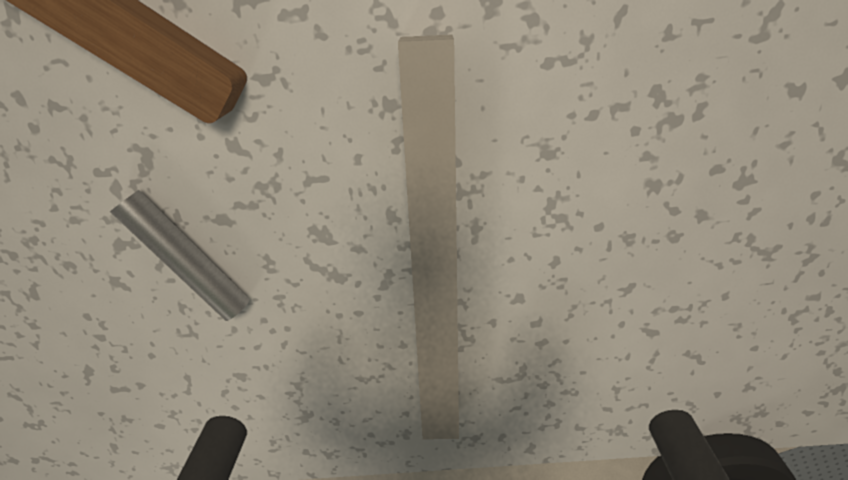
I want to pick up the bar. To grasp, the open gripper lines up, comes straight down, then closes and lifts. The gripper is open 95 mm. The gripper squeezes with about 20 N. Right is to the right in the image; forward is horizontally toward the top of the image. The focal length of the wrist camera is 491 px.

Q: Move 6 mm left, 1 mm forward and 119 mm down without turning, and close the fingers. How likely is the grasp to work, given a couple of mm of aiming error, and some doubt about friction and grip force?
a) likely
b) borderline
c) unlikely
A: b
